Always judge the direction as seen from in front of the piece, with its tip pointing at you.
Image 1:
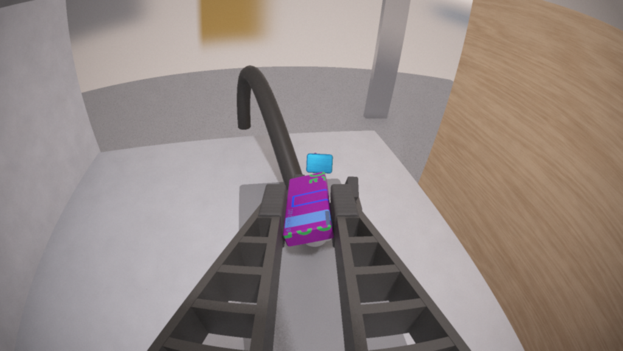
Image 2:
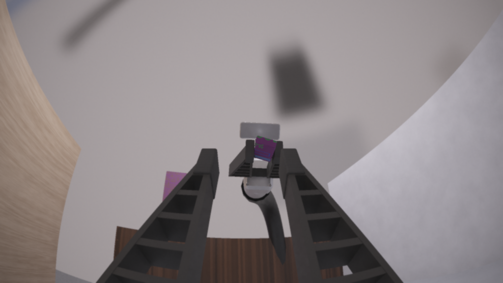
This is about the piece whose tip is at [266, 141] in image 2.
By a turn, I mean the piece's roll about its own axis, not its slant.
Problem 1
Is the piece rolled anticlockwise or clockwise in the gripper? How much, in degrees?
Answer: 15° clockwise
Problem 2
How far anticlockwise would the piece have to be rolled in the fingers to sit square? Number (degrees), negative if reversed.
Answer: 15
